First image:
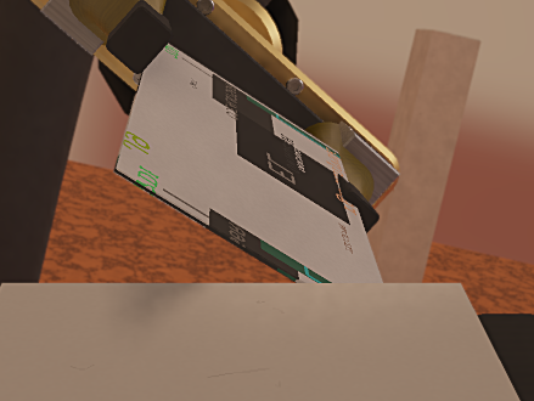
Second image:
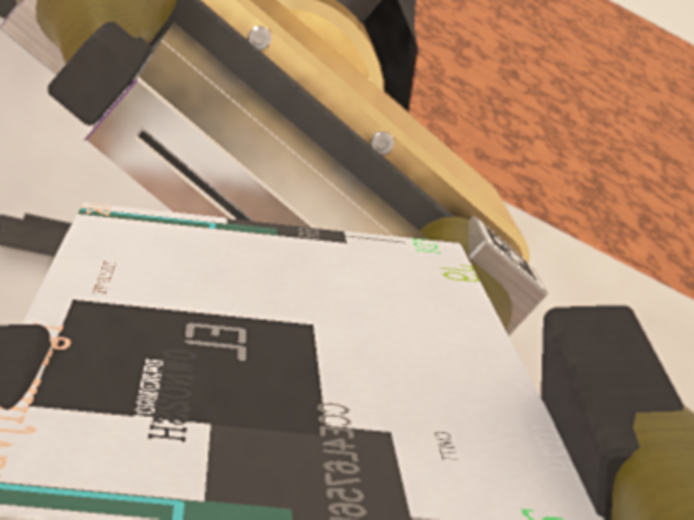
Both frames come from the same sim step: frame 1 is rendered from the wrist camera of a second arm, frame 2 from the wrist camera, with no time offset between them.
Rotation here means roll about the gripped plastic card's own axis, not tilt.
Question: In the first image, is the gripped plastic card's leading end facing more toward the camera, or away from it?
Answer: Toward

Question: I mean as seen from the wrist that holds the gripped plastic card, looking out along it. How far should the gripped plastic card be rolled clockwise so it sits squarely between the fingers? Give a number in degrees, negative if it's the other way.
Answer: -9
